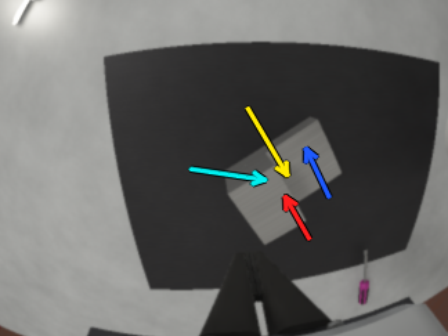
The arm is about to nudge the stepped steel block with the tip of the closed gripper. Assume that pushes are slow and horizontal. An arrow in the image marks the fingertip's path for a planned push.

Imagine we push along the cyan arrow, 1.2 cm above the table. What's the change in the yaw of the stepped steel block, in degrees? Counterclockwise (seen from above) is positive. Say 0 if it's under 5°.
0
